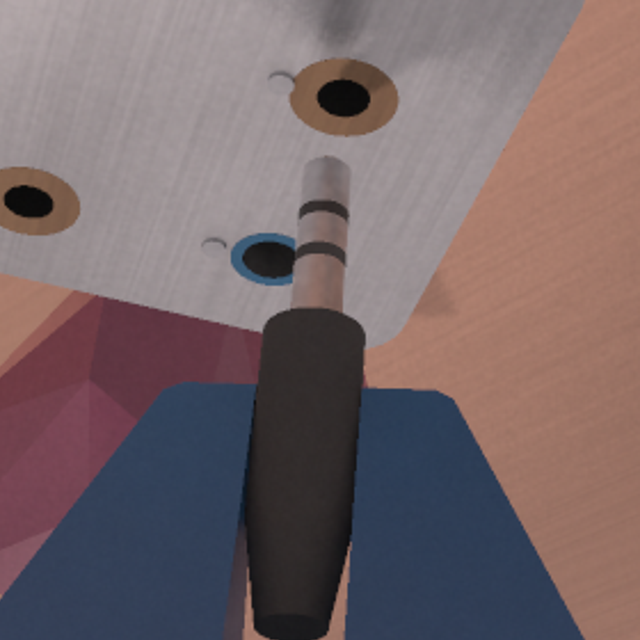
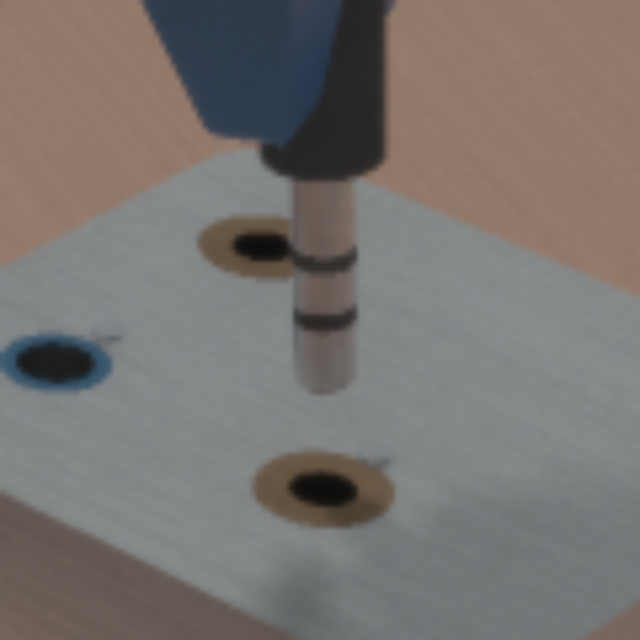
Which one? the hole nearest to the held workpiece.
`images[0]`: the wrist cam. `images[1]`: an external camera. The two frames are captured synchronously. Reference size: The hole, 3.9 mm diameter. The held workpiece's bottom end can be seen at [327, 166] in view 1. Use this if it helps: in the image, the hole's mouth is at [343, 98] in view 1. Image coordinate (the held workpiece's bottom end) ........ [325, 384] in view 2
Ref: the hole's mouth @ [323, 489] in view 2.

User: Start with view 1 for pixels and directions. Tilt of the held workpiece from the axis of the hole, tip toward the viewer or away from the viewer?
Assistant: Toward
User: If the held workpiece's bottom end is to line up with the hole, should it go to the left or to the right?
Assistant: Right
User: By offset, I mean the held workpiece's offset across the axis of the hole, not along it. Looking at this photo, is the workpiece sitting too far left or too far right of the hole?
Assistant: It's sitting too far left.
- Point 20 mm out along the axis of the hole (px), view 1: [325, 313]
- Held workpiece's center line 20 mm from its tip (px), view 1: [307, 414]
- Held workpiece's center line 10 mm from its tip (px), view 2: [323, 221]
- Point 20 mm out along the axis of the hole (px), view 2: [355, 171]
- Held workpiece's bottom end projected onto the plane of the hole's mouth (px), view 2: [316, 480]
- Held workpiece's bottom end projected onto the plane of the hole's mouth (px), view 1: [333, 104]
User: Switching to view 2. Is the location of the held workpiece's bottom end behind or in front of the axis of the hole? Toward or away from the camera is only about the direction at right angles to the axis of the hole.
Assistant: Behind
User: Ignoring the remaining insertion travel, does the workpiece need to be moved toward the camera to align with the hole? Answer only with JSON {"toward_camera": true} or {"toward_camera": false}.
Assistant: {"toward_camera": true}
